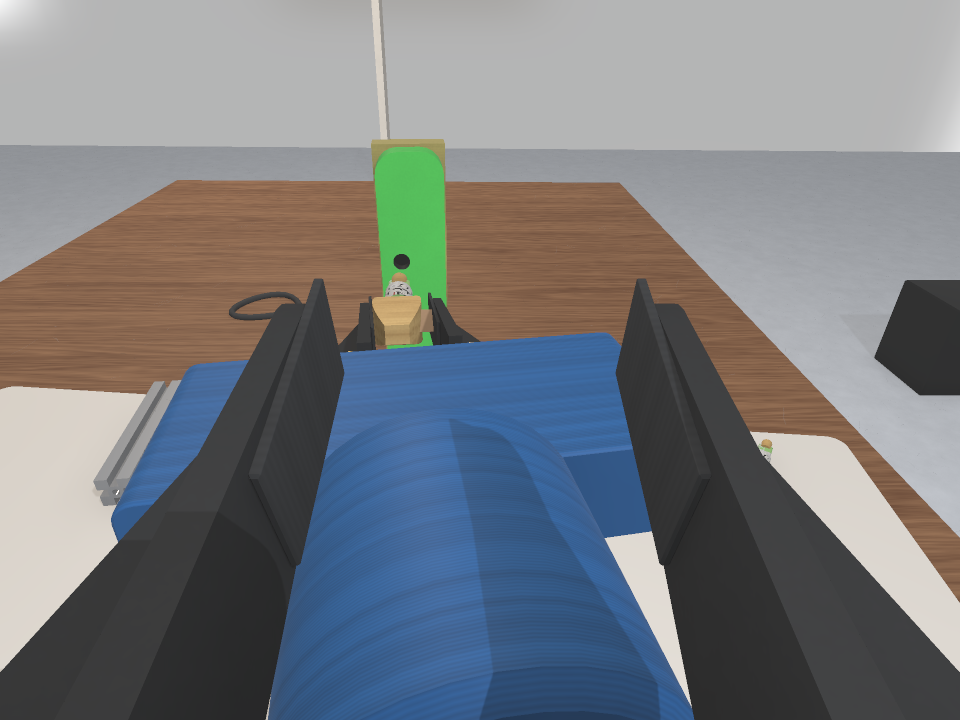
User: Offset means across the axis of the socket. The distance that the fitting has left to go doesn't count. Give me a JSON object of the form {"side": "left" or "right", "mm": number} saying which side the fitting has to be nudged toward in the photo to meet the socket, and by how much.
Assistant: {"side": "right", "mm": 0.8}
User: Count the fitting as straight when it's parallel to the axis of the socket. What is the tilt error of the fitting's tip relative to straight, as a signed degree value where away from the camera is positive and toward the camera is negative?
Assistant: +5°
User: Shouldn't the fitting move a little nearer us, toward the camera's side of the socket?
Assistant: Yes
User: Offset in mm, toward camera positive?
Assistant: -2.9 mm
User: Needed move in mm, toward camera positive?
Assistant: 2.9 mm
